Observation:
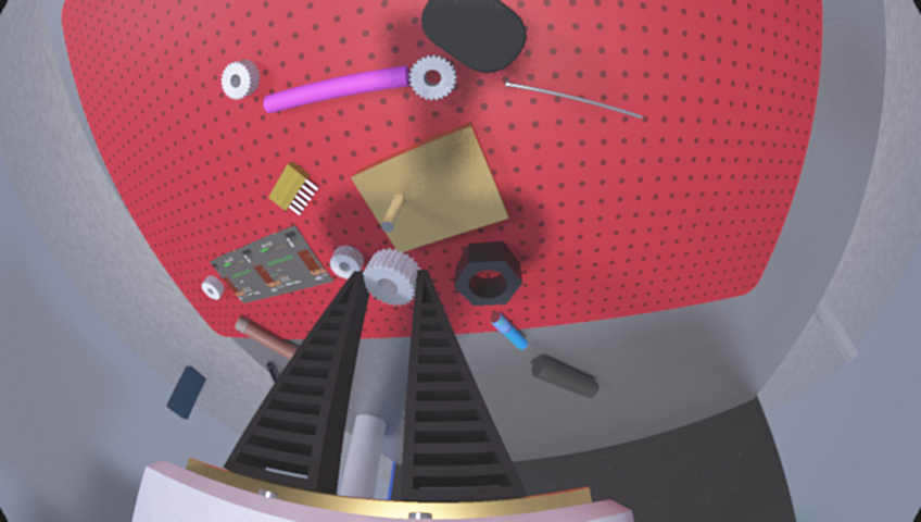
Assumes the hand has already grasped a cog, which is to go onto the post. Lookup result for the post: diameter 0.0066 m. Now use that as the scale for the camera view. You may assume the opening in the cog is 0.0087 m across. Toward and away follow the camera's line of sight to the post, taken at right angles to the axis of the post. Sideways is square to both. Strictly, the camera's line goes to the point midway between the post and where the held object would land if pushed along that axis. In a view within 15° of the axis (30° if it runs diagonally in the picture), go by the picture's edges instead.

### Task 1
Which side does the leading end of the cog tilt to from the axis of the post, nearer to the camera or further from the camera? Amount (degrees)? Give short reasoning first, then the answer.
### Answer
If it were straight, the cog would be seen about 43° from end-on
It's seen about 47° from end-on
Its rear end leans 47 - 43 = 4° further from the camera, so its leading end points nearer to the camera
Final answer: nearer, 4 degrees

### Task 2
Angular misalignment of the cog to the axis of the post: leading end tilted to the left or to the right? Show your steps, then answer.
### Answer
Leading end at [396, 269]
10 mm back along its center line: [387, 286]
If it were straight, that would be at [391, 286]
The difference has a component of 3.4 px to the left
At about 2.5 px/mm, that's 3.4 / 2.5 = 1.4 mm
Its rear end leans asin(1.4 / 10) = 8° that way, so its leading end points to the right
Final answer: right
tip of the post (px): [387, 226]
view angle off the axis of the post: 37 degrees
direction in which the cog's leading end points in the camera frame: [0.20, -0.63, 0.75]
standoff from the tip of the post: 31.3 mm
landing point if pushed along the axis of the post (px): [408, 228]
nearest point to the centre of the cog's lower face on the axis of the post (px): [371, 267]
